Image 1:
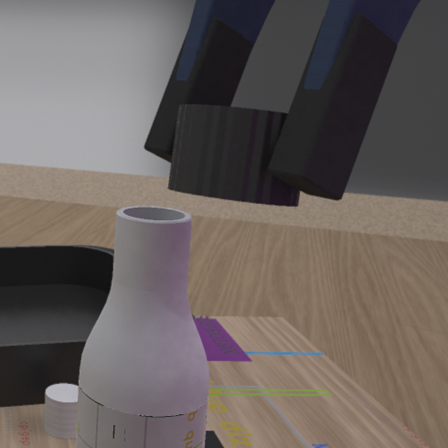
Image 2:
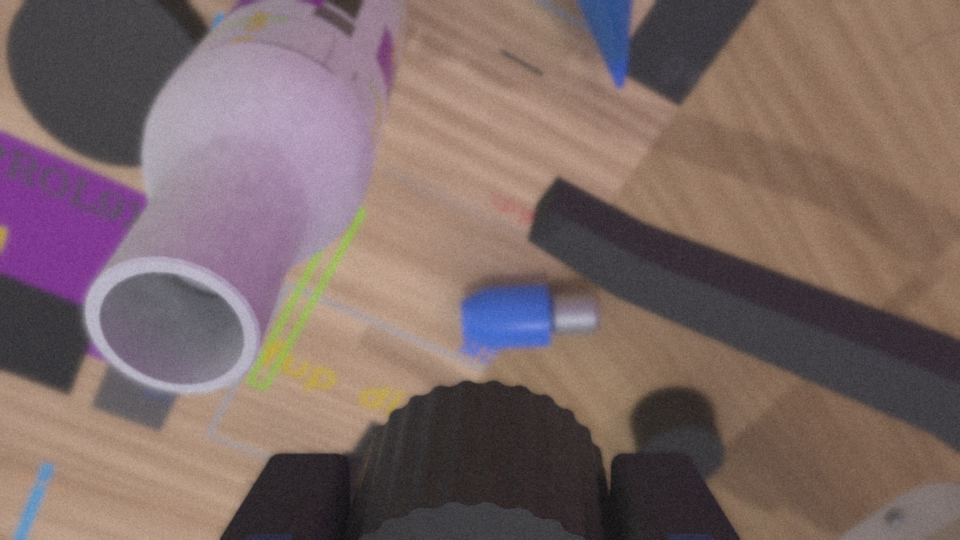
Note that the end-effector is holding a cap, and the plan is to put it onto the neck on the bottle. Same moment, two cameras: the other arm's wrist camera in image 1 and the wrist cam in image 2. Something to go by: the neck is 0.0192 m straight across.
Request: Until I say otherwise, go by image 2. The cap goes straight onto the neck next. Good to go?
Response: No. Swing the cap's tail end 4 degrees right and 7 degrees to the far side, pivoting on its leading end. Move the cap 36.3 mm left and 1.9 mm to the near side. Then push it straight on.
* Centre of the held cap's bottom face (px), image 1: x=231, y=197
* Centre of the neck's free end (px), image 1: x=153, y=213
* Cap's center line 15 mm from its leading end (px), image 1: x=241, y=125
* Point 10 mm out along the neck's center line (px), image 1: x=156, y=175
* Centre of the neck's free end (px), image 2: x=172, y=331
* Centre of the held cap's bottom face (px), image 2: x=484, y=481
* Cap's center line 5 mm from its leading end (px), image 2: x=482, y=514
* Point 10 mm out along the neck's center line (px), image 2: x=141, y=392
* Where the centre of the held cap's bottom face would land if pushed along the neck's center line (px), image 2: x=483, y=406
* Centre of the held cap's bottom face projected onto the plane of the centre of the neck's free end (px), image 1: x=226, y=251
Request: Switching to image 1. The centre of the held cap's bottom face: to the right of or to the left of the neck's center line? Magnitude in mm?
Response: Right, 16.9 mm
